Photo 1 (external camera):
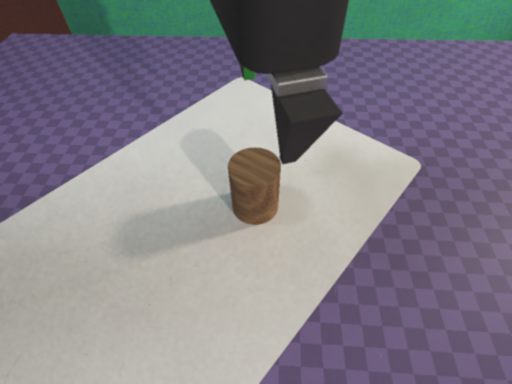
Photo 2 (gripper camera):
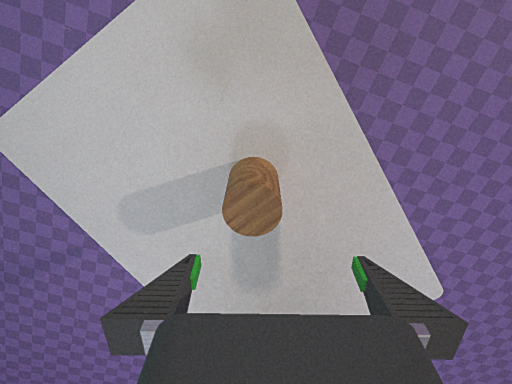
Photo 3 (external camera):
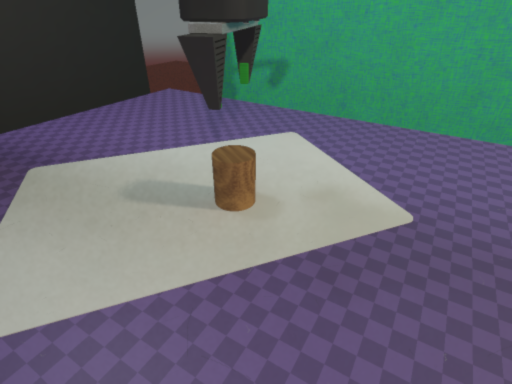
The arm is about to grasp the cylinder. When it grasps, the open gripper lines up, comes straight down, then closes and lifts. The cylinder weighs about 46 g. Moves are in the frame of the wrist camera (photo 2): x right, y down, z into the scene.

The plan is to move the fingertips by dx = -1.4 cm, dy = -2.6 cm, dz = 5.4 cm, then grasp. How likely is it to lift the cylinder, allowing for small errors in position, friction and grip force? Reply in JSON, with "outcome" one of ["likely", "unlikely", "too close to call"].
{"outcome": "too close to call"}
